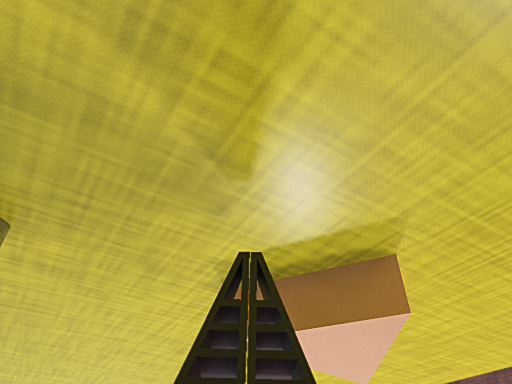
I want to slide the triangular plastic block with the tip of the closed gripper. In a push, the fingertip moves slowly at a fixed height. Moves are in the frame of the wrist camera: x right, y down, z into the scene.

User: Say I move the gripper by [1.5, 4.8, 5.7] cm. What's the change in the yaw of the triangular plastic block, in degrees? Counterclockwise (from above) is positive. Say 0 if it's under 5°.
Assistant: 32

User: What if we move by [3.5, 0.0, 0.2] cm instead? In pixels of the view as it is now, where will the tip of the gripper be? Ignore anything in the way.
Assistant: [360, 260]

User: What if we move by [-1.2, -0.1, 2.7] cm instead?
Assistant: [220, 245]

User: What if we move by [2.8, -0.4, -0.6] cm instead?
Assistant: [342, 252]

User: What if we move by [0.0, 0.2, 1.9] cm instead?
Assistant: [251, 257]

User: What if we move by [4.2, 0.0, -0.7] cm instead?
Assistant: [392, 266]
